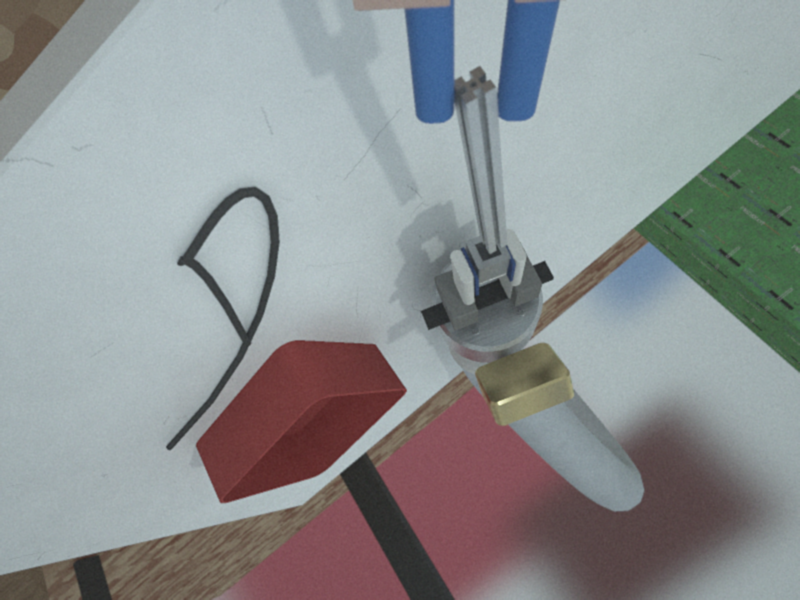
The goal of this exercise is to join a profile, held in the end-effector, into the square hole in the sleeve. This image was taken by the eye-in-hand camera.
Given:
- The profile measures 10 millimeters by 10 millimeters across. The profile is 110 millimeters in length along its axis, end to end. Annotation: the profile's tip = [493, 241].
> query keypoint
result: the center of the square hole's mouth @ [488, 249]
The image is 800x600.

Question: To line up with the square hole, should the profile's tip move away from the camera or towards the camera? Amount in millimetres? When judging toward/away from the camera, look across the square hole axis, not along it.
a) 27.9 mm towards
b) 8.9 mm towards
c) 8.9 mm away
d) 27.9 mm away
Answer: c
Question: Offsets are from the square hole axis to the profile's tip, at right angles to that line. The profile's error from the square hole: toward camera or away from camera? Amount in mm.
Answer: Toward camera, 8.9 mm.
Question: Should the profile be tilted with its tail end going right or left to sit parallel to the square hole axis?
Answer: right
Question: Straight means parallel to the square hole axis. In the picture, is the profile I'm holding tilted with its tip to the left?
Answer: No
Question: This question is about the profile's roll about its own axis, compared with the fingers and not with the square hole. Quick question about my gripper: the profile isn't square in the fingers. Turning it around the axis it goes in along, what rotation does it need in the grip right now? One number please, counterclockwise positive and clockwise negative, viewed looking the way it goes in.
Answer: -28.4°
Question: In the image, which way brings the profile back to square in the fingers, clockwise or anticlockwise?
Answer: clockwise
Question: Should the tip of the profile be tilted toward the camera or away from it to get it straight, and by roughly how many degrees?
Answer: Toward the camera, 2.6°
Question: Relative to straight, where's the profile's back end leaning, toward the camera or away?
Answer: It's leaning toward the camera.
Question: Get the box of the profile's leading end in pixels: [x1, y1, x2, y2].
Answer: [480, 229, 507, 254]
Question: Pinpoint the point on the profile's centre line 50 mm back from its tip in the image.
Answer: [486, 189]
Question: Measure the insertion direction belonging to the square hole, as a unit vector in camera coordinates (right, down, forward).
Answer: [0.10, 0.33, 0.94]
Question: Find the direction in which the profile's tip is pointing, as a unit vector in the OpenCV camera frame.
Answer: [0.23, 0.31, 0.92]
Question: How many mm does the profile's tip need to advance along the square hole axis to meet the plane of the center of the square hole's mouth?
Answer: 28.3 mm
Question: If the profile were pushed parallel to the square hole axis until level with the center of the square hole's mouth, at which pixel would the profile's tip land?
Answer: [489, 264]
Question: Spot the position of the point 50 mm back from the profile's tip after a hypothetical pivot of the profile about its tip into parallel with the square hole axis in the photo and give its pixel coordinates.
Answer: [503, 186]
